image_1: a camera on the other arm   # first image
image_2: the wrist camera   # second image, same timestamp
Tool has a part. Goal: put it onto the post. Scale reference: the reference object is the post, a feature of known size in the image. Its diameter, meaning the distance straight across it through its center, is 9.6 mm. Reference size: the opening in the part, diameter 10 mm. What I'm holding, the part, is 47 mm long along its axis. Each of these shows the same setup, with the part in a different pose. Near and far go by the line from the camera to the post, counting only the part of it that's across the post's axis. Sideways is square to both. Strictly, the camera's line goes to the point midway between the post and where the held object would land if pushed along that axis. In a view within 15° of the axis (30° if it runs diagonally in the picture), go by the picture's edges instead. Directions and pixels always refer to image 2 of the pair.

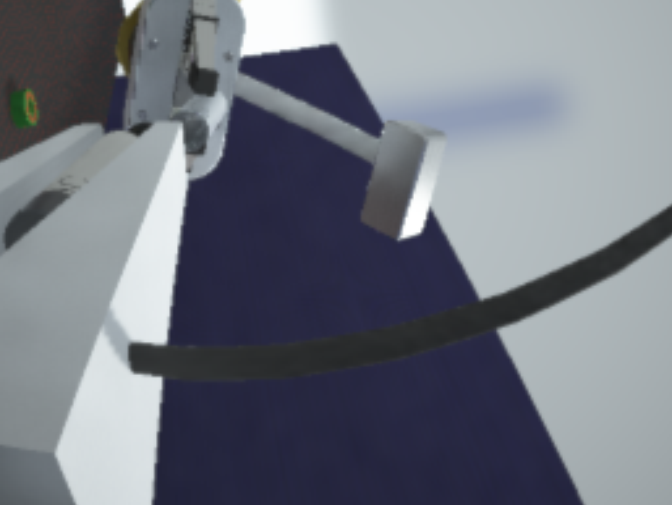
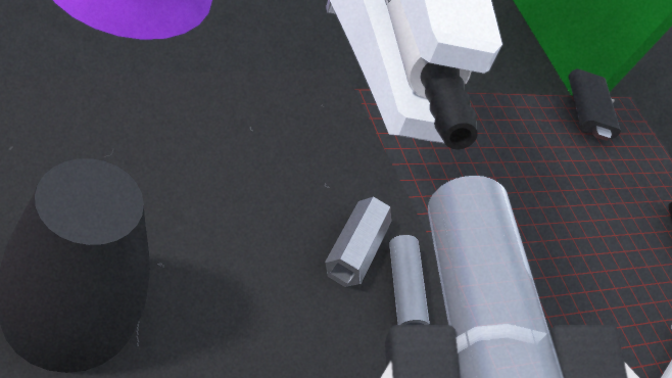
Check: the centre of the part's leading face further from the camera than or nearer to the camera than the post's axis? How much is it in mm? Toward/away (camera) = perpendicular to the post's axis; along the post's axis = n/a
9 mm nearer
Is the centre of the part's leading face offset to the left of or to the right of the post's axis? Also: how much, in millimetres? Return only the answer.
3 mm left

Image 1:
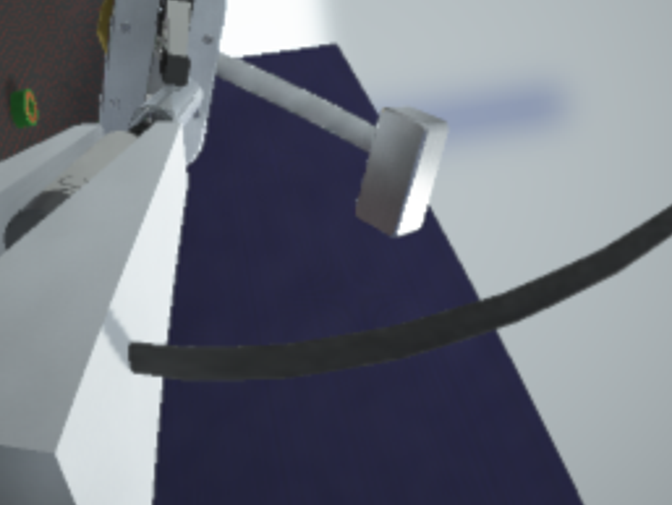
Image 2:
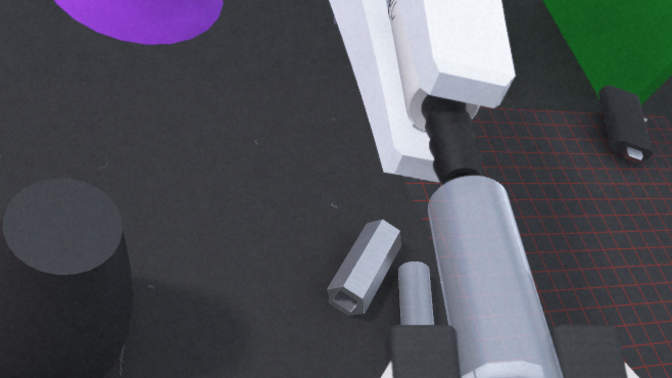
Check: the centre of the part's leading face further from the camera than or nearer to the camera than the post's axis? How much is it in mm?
0 mm
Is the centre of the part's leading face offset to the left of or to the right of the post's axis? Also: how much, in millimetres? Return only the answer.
0 mm
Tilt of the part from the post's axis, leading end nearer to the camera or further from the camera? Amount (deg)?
0.0°

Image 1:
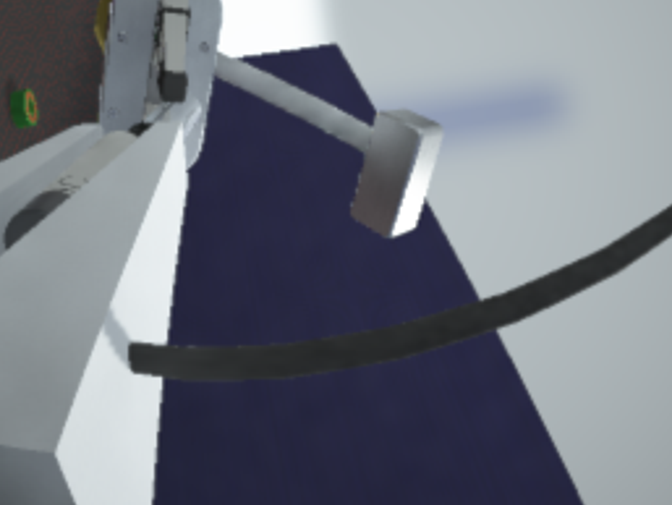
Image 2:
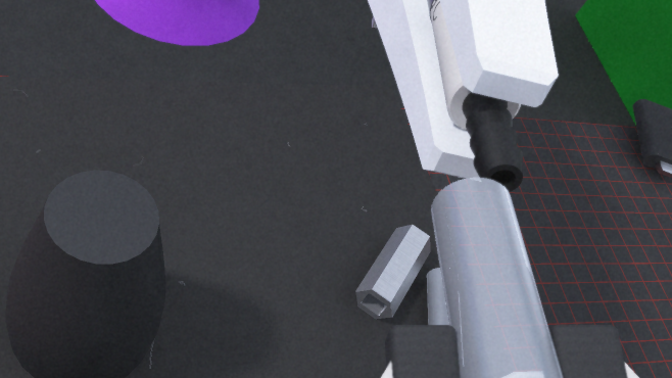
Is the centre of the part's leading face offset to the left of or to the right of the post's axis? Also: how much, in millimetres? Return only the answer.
7 mm left

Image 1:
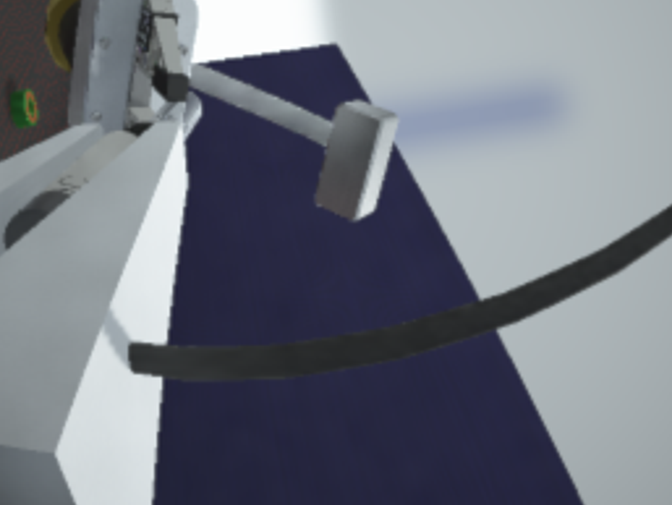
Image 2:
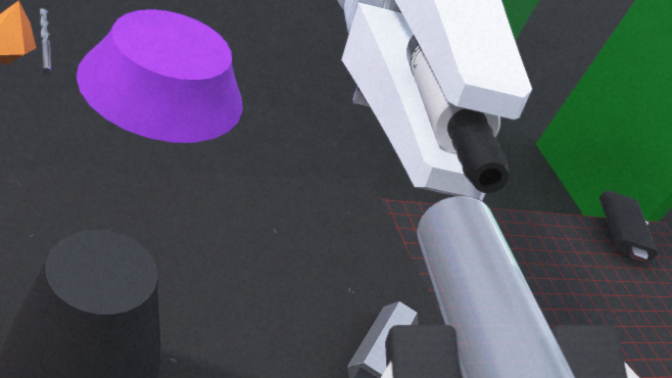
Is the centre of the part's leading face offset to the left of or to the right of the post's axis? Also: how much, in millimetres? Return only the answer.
10 mm left

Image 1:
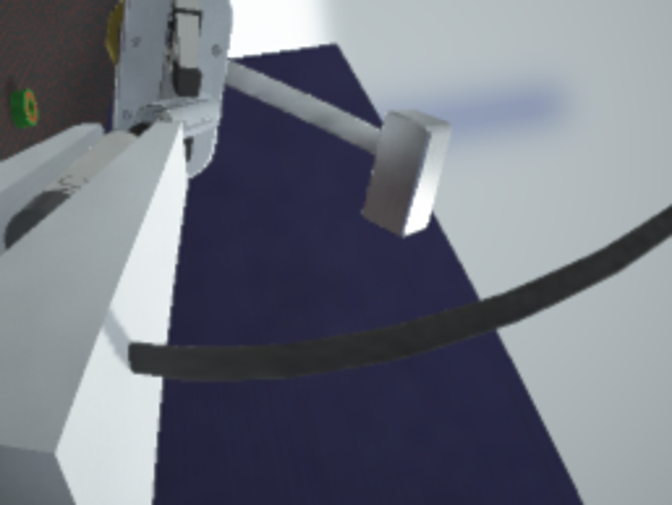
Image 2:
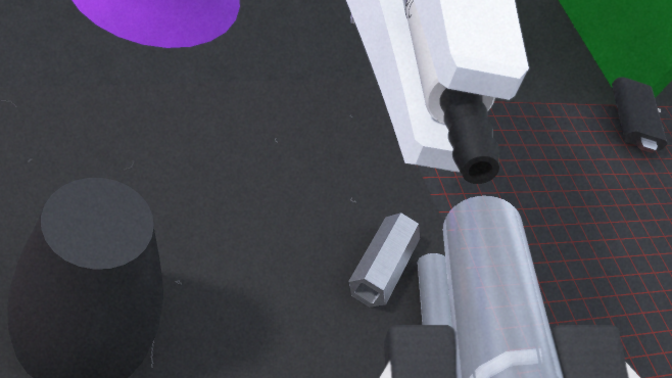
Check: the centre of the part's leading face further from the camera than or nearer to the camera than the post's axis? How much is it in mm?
1 mm further
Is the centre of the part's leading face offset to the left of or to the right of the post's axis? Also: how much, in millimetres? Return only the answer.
2 mm left
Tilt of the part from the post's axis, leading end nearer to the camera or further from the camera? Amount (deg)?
12.8° further

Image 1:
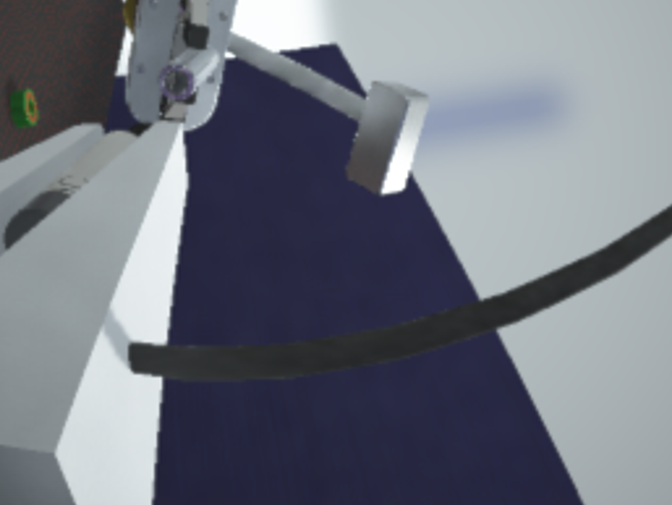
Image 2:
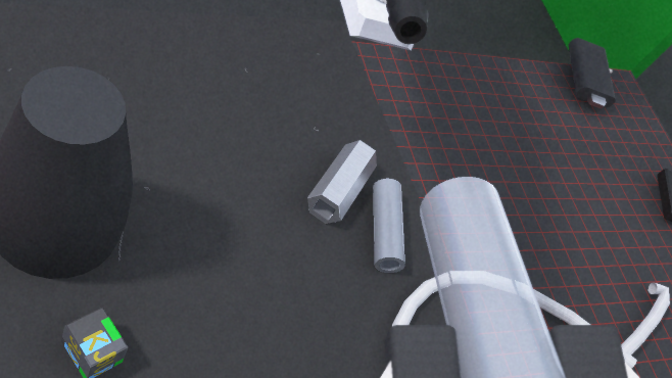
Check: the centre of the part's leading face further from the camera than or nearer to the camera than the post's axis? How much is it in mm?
5 mm further
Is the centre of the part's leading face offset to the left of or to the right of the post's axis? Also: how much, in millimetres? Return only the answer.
3 mm right
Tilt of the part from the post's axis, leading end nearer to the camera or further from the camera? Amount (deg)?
0.8° further
